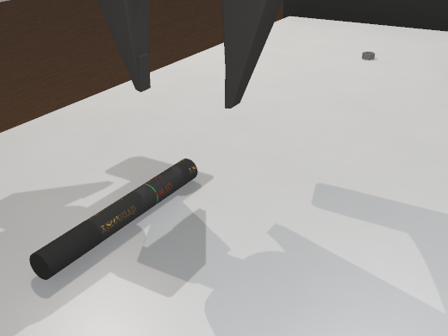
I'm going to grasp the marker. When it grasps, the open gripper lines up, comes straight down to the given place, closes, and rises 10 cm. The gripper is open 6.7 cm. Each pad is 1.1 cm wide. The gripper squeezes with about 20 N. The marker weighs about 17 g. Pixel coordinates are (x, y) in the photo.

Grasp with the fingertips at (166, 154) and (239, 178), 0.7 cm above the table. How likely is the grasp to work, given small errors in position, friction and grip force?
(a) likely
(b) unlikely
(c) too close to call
b
